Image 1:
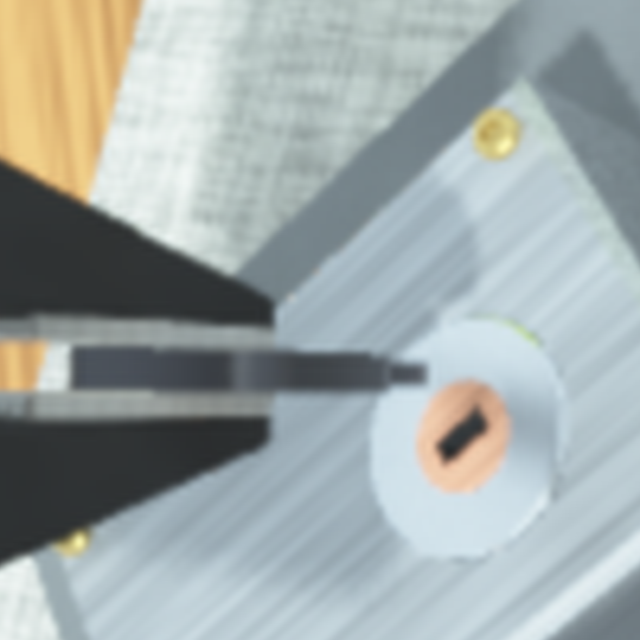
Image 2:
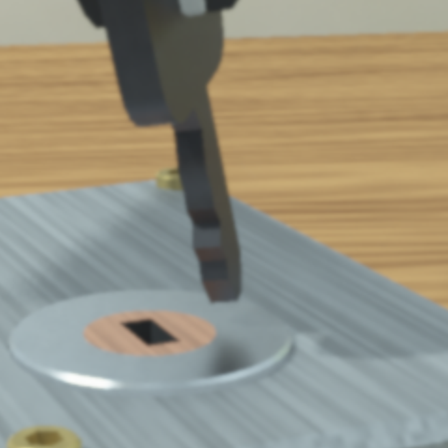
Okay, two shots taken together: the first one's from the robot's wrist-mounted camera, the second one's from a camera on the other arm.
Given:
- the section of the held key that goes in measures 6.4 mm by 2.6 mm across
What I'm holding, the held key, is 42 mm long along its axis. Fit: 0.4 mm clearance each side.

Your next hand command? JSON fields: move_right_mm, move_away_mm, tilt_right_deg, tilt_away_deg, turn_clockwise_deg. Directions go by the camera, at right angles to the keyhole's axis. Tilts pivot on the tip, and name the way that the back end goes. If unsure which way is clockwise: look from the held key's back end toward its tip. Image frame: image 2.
{"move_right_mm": -7.2, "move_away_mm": -3.0, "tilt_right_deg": 11, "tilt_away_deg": 8, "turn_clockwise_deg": -39}
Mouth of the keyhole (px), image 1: (462, 436)
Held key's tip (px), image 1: (420, 375)
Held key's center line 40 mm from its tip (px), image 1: (169, 369)
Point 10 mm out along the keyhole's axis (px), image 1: (399, 423)
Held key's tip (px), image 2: (226, 297)
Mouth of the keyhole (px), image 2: (149, 332)
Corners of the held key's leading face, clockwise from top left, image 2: (214, 293), (241, 291), (237, 301), (210, 303)
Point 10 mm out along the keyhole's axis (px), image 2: (148, 229)
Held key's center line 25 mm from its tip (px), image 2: (173, 45)
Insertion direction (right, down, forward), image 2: [0.03, 0.95, 0.32]
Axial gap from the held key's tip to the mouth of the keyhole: 2.4 mm
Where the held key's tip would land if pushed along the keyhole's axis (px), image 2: (225, 321)
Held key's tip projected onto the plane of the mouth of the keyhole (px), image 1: (434, 378)
